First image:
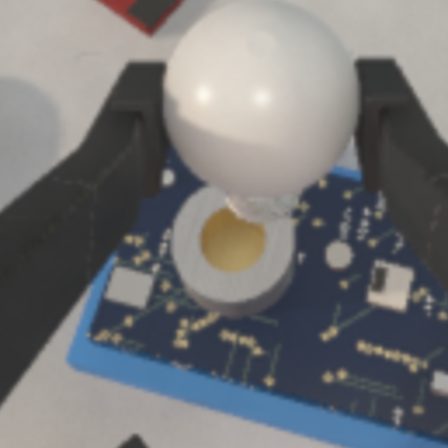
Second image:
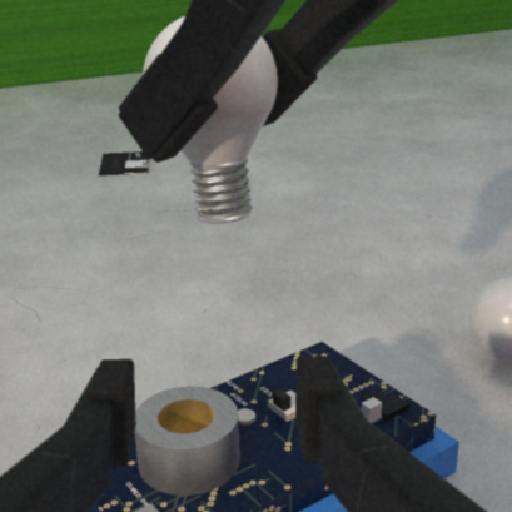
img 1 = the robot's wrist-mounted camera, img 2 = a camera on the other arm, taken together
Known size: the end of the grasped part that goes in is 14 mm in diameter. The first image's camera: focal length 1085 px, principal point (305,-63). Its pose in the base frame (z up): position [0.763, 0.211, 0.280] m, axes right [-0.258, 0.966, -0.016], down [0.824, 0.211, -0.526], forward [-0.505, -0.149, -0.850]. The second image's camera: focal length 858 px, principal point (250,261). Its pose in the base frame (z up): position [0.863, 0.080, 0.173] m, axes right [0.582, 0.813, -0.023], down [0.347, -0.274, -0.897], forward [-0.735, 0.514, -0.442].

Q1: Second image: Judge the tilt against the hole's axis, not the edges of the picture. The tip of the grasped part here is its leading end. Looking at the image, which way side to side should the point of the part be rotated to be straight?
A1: Left
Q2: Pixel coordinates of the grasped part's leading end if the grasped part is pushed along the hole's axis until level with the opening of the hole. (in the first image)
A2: (275,273)
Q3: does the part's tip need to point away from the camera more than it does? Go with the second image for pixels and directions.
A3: yes
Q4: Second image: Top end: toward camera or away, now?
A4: away
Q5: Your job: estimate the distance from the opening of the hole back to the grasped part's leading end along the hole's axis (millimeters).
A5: 56.7 mm
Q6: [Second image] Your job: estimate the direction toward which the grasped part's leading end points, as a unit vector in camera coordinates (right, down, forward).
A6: [0.09, 0.94, 0.34]
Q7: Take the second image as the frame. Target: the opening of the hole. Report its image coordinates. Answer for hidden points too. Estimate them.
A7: (186,416)
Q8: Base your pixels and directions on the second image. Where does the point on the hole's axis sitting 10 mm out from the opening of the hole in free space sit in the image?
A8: (183,384)
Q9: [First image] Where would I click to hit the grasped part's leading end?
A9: (262,189)
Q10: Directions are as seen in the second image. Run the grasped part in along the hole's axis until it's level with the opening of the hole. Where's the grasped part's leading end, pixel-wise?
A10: (231,409)
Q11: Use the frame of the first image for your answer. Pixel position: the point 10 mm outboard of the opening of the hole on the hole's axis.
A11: (229,225)
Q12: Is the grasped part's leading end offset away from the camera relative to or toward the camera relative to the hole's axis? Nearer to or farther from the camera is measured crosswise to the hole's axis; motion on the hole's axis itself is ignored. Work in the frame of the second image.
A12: Away
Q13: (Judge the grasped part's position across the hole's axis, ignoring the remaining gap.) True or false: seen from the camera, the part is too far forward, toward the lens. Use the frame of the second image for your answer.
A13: False
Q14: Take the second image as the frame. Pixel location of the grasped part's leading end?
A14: (224,215)
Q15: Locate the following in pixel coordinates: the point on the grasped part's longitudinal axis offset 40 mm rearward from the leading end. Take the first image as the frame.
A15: (261,69)
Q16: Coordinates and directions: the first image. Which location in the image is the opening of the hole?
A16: (232,238)
